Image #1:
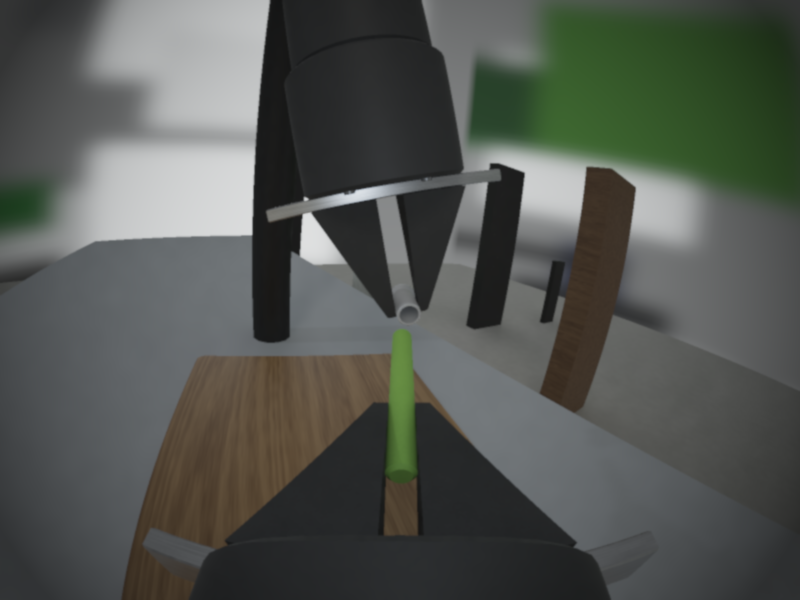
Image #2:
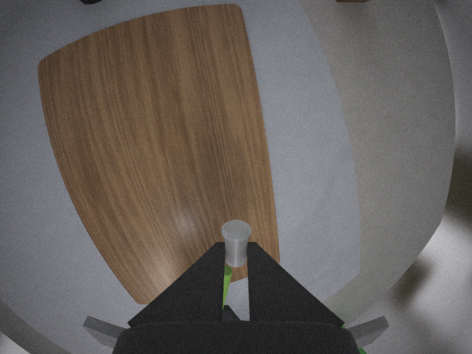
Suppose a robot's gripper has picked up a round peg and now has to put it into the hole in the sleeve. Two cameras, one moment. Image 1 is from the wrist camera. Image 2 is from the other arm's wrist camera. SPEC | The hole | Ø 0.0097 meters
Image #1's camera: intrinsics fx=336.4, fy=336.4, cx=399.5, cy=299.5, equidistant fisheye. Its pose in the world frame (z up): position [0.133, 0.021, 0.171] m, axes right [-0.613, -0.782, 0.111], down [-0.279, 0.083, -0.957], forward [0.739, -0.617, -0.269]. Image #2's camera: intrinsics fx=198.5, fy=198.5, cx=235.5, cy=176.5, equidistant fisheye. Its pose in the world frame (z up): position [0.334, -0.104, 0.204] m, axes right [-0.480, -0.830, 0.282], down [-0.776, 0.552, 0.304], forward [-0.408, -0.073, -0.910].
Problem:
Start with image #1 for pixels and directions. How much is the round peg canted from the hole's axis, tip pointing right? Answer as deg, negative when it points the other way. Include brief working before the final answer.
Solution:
Tip at (402, 336)
50 mm back along its center line: (401, 405)
If it were straight, that would be at (424, 407)
The difference has a component of 20.4 px left
At about 2.94 px/mm, that's 20.4 / 2.94 = 6.9 mm
Its back end leans asin(6.9 / 50) = 8° that way, so its tip points right
Answer: 8

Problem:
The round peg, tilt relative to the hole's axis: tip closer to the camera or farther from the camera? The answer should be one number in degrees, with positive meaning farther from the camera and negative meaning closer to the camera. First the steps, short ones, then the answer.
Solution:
If it were straight, the round peg would be seen about 31° from end-on
It's seen about 28° from end-on
Its back end leans 31 - 28 = 3° closer to the camera, so its tip points farther from the camera
Answer: 3

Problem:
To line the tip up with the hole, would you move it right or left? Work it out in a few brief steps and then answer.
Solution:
Tip at (402, 336), hole at (409, 314)
Gap along the axis ≈ 13.4 mm
Pushed straight in, it lands at (398, 323)
Its miss has a component of 13.2 px left
Scale that way ≈ 2.0 px/mm
Offset = 13.2 / 2.0 = 6.6 mm
Answer: Right

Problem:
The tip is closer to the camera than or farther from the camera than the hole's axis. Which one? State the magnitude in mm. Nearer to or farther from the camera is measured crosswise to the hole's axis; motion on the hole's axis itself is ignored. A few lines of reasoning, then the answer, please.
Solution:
Image #1: tip at (402, 336), hole at (409, 314)
Image #2: tip at (225, 269), hole at (235, 259)
Let g be the gap along the axis, d the offset away from image #1's camera, and s the offset to the right in image #1
s ≈ -6.6 mm
In image #1 it looks 8.1 mm out along the axis: 0.47 g + 0.88 d + 0.04 s = 8.1
In image #2 it looks 6.4 mm out along the axis: 0.65 g - 0.75 d + 0.1 s = 6.4
Solving: g = 13.5 mm, d = 2.3 mm
Answer: Farther, 2.3 mm
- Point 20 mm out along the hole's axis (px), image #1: (416, 334)
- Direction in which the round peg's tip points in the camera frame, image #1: [0.01, -0.38, 0.93]
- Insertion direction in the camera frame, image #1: [-0.15, -0.39, 0.91]
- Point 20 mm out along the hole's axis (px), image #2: (235, 279)
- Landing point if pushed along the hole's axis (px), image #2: (225, 255)

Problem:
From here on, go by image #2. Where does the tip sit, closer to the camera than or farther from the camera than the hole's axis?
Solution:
Farther

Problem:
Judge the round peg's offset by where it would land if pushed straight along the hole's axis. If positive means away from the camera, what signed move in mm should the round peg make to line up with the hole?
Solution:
-3.4 mm

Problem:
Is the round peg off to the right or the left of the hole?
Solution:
It's off to the left.
